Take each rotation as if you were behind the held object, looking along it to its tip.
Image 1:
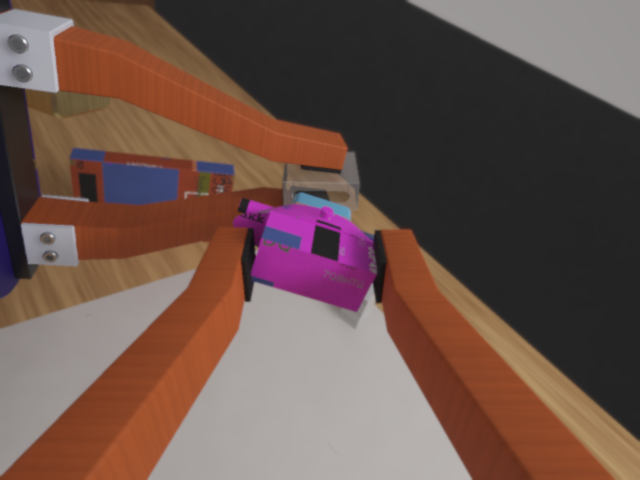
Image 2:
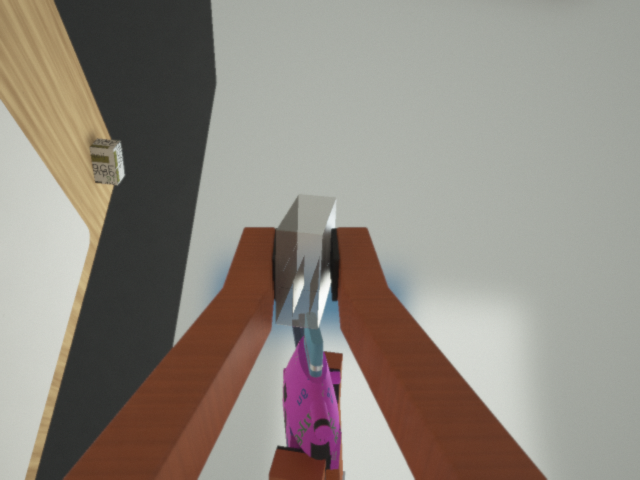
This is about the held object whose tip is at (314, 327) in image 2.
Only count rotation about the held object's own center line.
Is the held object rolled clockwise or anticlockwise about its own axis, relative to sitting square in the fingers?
Clockwise
